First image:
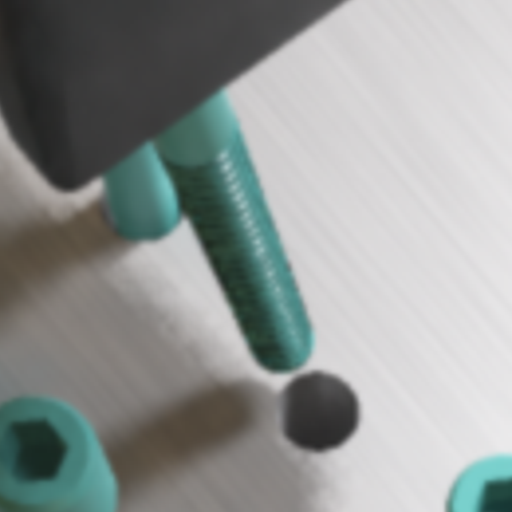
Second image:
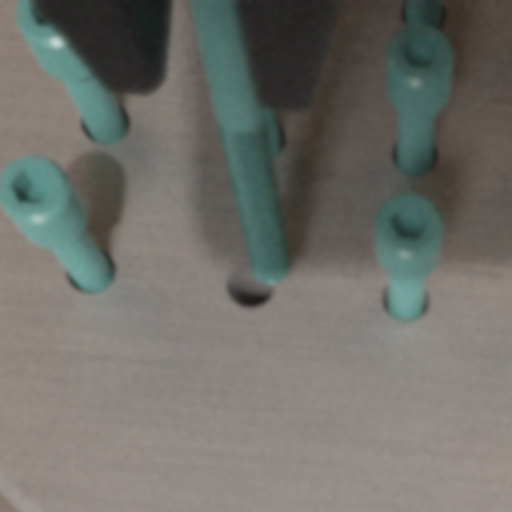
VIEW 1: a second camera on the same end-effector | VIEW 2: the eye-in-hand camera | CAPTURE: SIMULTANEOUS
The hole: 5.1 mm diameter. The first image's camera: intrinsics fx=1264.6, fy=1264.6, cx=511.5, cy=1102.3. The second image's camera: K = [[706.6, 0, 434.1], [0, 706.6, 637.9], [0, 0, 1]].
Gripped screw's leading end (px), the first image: (282, 342)
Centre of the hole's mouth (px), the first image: (318, 411)
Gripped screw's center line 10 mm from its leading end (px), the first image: (233, 224)
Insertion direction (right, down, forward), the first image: [-0.07, 0.07, 1.00]
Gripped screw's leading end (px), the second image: (271, 268)
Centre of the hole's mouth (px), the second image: (250, 284)
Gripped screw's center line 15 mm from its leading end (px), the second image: (244, 131)
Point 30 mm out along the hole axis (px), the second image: (158, 14)
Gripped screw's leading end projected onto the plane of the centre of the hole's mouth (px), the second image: (276, 286)
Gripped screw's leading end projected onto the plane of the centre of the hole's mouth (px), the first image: (288, 378)
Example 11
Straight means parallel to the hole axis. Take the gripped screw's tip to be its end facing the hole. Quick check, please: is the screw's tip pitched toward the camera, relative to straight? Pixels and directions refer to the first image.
No
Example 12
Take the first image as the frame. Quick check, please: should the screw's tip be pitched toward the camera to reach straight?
Yes
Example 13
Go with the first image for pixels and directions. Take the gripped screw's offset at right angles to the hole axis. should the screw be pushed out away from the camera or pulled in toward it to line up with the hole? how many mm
pulled in toward the camera, 2.2 mm
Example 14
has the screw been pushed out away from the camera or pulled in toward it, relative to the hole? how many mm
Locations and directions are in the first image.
pushed out away from the camera, 2.2 mm
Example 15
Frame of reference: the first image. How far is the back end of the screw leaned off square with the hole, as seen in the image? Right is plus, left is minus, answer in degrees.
-7.9°
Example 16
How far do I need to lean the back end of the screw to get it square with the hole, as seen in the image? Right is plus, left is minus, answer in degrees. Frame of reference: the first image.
7.9°
